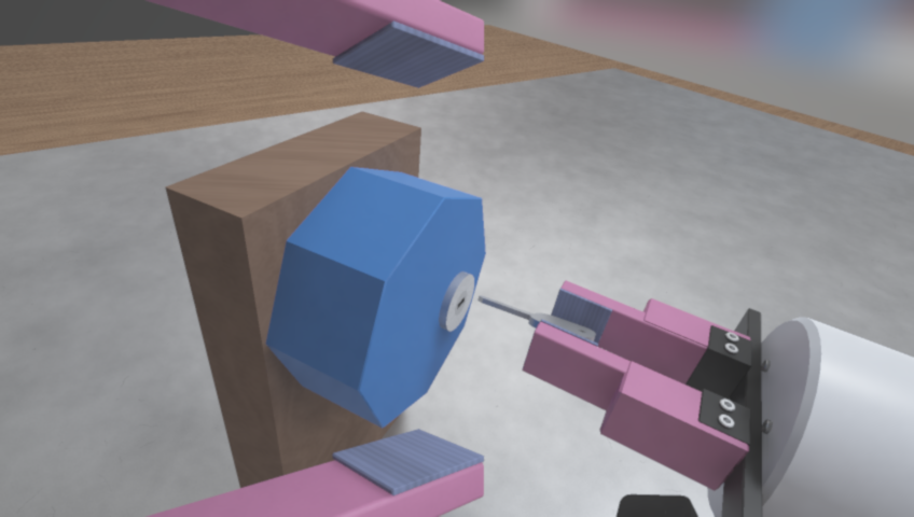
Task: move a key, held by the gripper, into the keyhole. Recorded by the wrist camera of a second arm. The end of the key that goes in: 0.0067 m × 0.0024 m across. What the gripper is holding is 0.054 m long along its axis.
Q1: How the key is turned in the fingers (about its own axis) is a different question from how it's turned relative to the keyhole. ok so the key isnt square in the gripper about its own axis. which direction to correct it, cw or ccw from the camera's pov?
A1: ccw
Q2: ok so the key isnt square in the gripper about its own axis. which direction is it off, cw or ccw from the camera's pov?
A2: cw
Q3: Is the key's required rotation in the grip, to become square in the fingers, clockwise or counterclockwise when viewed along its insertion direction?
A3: Counterclockwise
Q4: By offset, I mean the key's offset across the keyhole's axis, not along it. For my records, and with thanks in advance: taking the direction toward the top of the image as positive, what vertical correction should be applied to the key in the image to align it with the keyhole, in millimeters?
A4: -5 mm
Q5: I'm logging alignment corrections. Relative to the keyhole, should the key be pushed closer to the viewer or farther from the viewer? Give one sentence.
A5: It should be pushed farther from the viewer.
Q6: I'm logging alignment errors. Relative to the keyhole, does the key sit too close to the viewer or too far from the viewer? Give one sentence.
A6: It sits too close to the viewer.
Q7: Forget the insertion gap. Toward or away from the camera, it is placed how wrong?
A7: Too much toward the camera
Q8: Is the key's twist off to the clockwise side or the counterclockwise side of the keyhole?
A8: clockwise
